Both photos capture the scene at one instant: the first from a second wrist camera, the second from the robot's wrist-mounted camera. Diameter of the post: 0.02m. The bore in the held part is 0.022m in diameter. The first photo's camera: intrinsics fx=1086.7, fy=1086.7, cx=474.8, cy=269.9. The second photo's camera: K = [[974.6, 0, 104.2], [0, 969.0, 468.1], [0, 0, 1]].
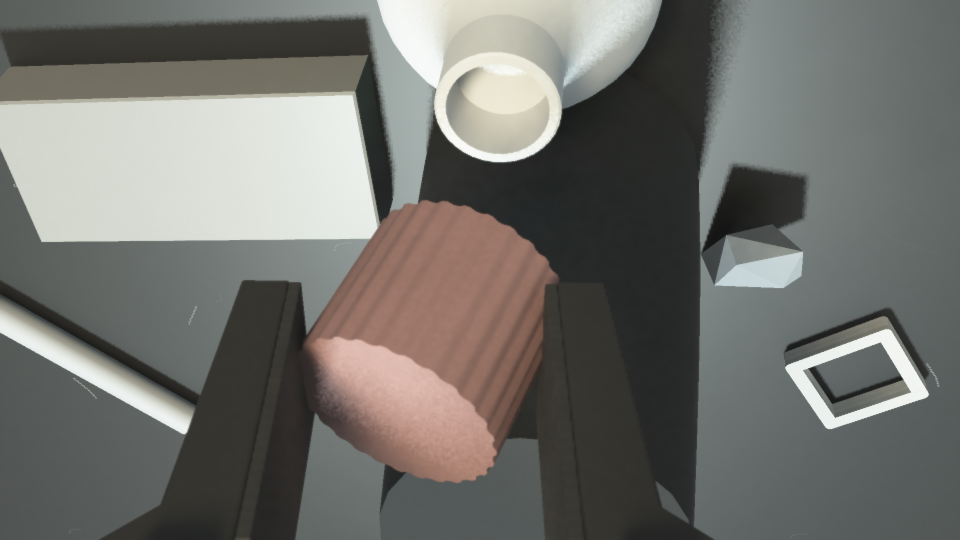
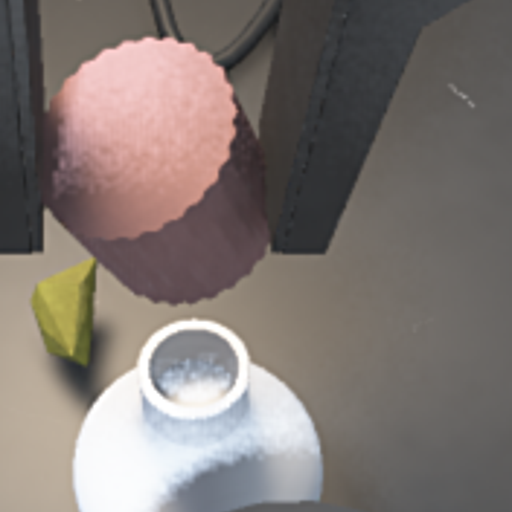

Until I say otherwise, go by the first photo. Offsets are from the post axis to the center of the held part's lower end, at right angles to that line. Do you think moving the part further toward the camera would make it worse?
Yes
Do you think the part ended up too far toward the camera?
Yes
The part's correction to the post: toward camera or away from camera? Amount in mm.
Away from camera, 1 mm.
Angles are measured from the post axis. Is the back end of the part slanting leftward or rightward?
It slants leftward.
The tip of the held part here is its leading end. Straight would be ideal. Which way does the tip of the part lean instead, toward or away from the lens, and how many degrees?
Toward the lens, 12°
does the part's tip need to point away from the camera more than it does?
yes
